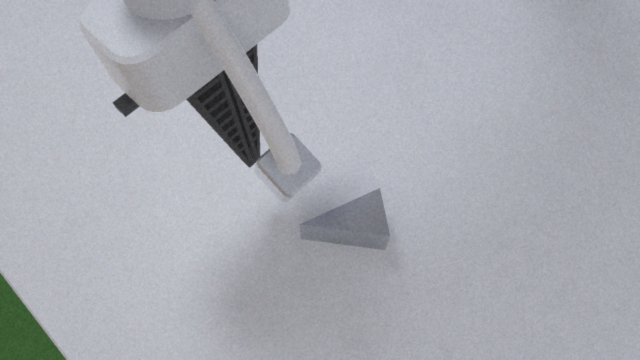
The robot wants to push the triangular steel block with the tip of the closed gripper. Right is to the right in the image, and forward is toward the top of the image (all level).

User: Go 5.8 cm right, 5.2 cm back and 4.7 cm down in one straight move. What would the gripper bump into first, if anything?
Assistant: The triangular steel block
